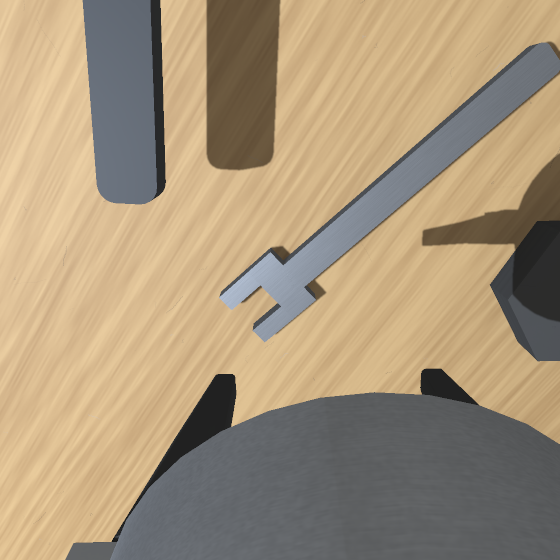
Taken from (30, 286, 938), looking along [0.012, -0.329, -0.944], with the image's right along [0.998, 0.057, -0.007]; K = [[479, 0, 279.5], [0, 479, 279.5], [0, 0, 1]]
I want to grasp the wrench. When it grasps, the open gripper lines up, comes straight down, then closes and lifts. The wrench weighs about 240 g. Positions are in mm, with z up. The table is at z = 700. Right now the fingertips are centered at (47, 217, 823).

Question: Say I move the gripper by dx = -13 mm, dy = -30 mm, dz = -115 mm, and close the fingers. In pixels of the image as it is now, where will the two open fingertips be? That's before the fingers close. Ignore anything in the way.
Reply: (229, 316) and (327, 313)

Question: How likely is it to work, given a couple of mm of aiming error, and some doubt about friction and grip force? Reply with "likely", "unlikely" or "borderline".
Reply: borderline
